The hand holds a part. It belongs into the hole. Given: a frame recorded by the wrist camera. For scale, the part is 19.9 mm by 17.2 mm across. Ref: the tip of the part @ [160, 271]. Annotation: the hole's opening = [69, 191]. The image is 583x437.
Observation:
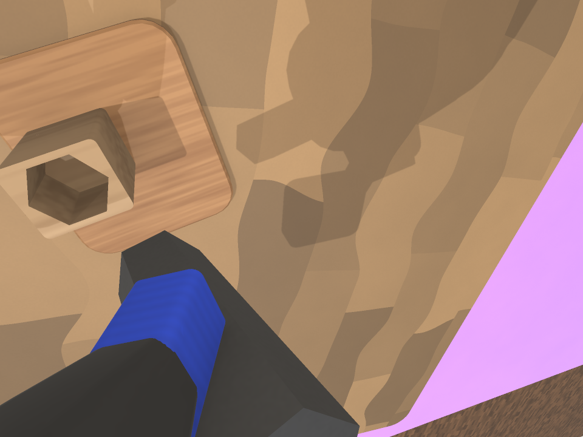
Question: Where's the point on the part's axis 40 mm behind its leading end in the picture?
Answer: [223, 381]
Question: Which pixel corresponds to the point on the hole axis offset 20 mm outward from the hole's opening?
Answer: [53, 232]
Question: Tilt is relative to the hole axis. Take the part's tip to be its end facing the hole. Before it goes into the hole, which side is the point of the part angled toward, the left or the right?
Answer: It's angled toward the left.
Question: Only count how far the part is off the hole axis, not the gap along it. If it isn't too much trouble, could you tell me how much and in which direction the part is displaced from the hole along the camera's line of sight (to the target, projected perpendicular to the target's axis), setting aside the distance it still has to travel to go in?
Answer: 2.4 mm away from the camera
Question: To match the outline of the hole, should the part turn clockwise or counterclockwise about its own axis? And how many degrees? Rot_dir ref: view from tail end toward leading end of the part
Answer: counterclockwise, 1°
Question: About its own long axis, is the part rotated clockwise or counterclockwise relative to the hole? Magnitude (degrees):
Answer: clockwise, 1°
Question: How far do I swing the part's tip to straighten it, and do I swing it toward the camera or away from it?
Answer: 16°, toward the camera
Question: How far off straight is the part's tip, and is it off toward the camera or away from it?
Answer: 16°, away from the camera
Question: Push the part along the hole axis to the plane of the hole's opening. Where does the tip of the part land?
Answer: [157, 209]
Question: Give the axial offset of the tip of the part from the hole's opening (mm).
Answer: 28.7 mm
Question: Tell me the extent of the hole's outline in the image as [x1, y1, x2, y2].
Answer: [26, 156, 108, 223]
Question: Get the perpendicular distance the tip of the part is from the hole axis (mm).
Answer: 22.6 mm
